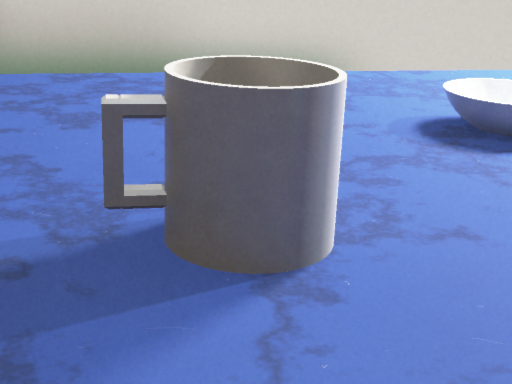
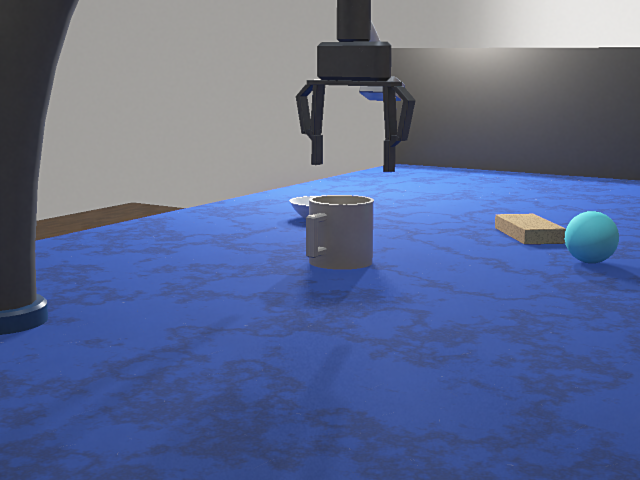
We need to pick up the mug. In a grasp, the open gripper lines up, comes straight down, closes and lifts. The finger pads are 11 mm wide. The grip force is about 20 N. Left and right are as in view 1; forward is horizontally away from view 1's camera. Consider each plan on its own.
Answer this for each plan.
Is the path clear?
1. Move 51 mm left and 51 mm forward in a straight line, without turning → Yes.
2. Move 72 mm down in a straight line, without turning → No.
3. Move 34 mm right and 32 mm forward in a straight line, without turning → Yes.
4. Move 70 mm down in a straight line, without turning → No.
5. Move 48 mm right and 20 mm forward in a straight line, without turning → Yes.
